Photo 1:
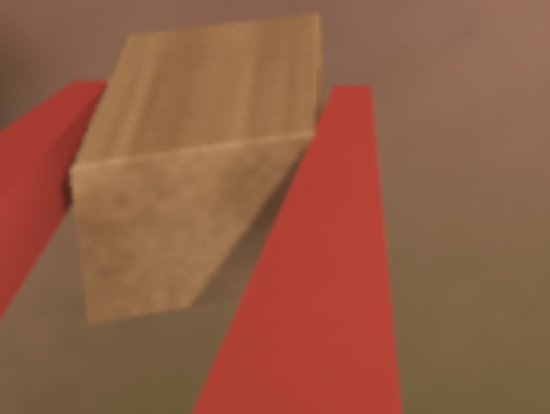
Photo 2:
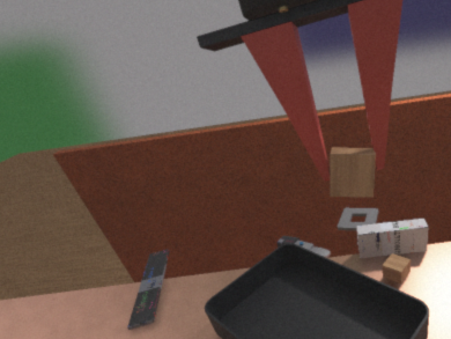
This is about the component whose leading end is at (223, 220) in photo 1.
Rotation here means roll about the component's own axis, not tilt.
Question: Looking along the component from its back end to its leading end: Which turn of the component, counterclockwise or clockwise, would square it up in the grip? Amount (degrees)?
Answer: 13 degrees clockwise
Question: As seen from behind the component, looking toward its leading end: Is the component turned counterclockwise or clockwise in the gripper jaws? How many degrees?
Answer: 13 degrees counterclockwise
